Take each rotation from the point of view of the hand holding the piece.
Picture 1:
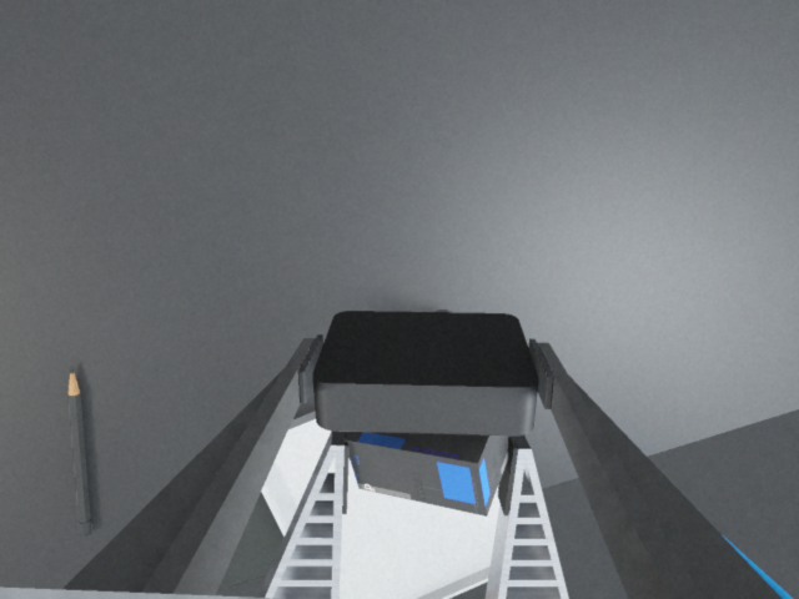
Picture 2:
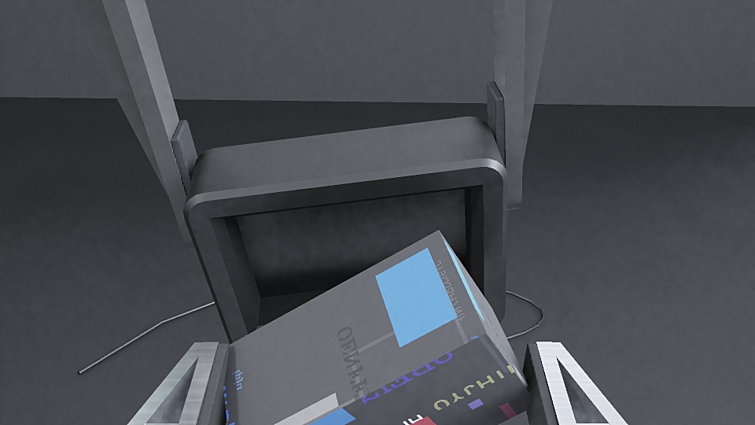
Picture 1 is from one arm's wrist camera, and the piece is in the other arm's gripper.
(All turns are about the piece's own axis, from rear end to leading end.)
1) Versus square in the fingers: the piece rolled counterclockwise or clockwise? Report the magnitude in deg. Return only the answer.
Counterclockwise, 27°

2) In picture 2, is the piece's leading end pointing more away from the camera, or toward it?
Away
